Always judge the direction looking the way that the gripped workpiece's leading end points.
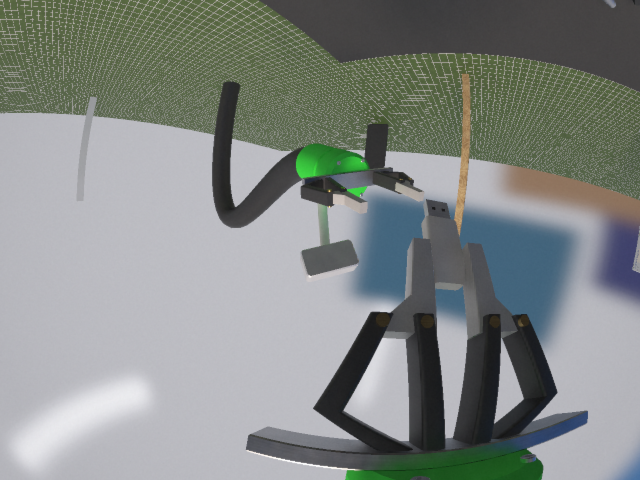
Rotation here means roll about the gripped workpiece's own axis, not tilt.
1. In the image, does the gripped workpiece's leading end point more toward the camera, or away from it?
Away
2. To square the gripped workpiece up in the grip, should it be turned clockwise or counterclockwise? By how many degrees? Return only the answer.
5° counterclockwise
